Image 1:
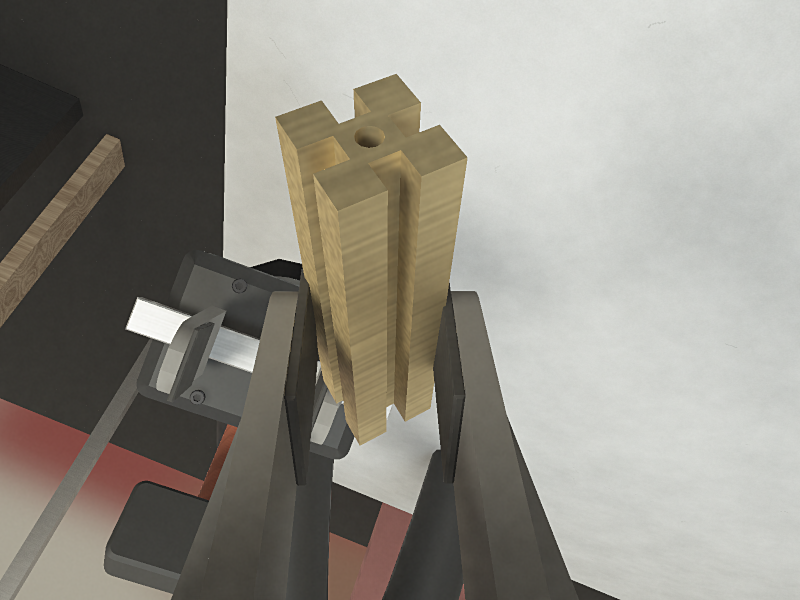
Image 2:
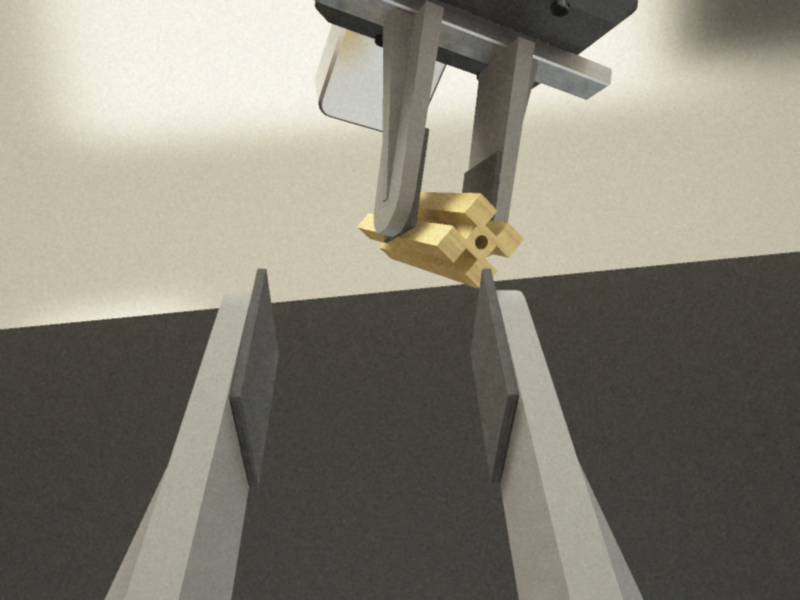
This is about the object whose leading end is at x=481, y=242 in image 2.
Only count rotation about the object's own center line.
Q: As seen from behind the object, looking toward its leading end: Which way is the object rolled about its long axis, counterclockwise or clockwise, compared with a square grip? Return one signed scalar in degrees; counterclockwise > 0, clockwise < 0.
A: 28

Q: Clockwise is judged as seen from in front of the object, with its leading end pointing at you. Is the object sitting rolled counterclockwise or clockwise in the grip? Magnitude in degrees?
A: Clockwise, 28°

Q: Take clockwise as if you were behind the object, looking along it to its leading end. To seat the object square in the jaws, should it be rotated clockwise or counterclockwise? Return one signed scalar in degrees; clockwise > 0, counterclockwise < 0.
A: 28

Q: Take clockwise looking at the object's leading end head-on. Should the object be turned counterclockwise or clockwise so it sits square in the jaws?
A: Counterclockwise
